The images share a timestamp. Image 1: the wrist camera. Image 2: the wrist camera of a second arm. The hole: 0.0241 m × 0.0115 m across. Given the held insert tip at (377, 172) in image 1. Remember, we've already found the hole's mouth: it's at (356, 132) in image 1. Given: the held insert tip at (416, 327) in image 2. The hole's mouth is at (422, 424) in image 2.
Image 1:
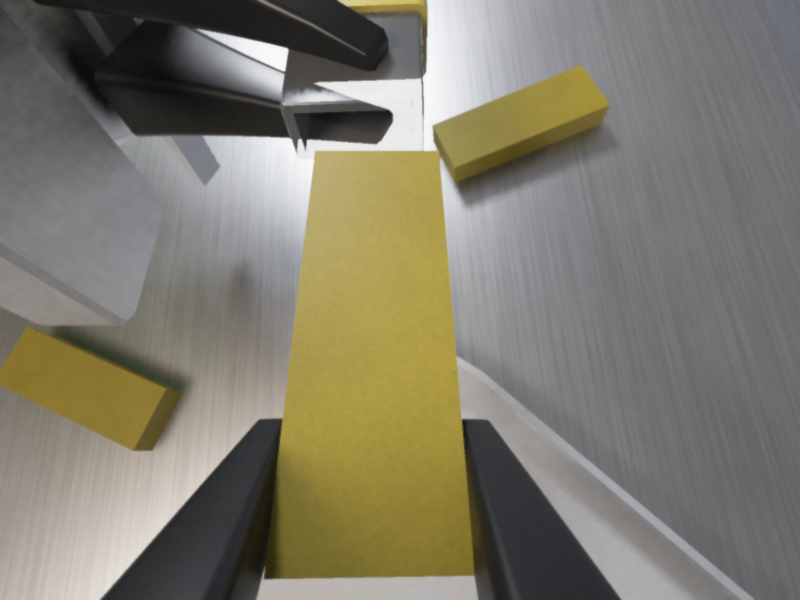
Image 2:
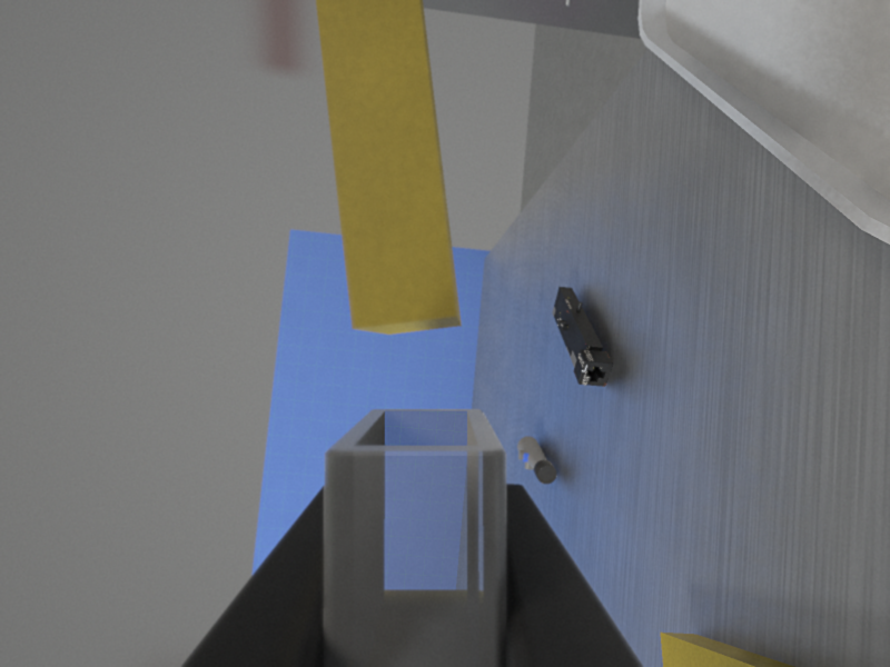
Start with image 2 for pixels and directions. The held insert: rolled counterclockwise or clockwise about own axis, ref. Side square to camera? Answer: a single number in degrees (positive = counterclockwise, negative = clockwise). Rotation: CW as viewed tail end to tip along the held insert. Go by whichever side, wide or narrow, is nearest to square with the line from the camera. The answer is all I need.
-6
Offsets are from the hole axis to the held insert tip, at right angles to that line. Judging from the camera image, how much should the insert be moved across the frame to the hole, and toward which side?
0.7 mm toward the right
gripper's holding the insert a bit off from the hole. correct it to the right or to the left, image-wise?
to the right
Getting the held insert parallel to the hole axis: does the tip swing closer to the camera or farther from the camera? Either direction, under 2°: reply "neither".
neither
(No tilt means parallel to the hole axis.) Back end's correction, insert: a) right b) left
a
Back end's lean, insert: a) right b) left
b
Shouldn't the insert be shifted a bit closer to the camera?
Yes
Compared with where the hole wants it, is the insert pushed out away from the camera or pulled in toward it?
Pushed out
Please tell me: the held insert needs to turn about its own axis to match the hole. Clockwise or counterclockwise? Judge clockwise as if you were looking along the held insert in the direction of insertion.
counterclockwise
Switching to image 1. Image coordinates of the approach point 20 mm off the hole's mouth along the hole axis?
(352, 211)
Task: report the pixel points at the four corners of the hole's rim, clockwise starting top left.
(293, 113), (412, 109), (413, 150), (305, 153)
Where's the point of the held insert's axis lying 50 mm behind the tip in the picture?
(374, 421)
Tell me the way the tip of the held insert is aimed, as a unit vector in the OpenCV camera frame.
[-0.01, -0.86, 0.51]
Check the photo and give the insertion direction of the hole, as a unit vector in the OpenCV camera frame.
[0.00, -0.91, 0.41]
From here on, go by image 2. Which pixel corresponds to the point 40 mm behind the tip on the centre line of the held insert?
(381, 20)
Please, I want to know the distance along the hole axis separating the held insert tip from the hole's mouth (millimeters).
11.5 mm
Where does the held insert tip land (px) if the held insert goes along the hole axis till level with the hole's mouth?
(416, 418)
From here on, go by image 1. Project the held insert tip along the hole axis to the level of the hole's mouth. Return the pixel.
(378, 128)
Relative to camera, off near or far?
Near
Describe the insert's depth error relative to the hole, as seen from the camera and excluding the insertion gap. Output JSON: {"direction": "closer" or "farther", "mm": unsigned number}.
{"direction": "closer", "mm": 1.5}
